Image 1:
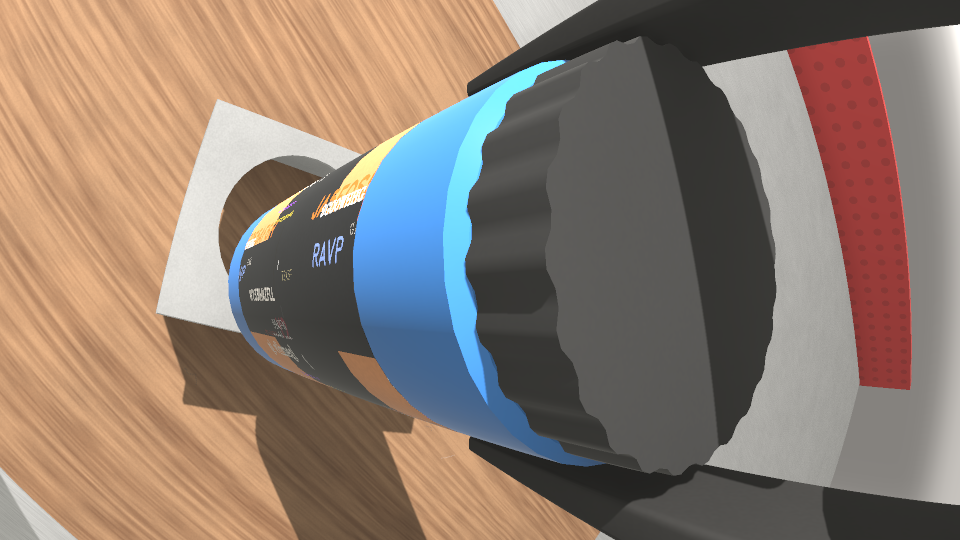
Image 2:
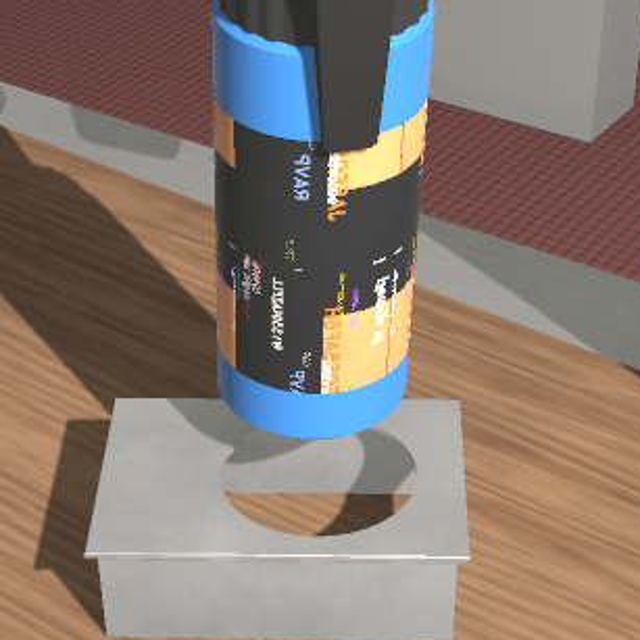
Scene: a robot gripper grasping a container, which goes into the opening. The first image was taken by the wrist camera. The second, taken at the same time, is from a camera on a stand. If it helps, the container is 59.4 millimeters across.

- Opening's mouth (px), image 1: (297, 235)
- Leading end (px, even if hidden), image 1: (311, 286)
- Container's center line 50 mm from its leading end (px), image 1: (374, 280)
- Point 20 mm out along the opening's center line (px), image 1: (315, 232)
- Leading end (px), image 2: (311, 383)
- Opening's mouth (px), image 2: (318, 473)
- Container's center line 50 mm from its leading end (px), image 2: (315, 250)
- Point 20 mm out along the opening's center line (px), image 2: (317, 422)
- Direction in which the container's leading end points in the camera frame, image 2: [0.01, 0.74, 0.68]
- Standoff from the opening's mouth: 21.4 mm
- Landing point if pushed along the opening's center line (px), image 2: (312, 438)
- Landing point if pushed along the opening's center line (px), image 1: (291, 284)

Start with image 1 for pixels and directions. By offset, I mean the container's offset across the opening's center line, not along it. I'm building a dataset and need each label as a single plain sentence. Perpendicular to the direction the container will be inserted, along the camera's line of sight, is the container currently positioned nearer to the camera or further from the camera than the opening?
It is positioned nearer to the camera.

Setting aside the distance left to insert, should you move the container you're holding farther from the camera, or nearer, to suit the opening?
Farther

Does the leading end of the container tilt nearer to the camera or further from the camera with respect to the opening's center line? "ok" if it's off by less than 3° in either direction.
ok

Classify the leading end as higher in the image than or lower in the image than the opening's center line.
Lower

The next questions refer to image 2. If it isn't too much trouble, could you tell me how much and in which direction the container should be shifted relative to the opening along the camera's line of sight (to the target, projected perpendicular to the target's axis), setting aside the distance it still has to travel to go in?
18.7 mm toward the camera

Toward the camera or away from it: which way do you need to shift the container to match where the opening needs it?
Toward
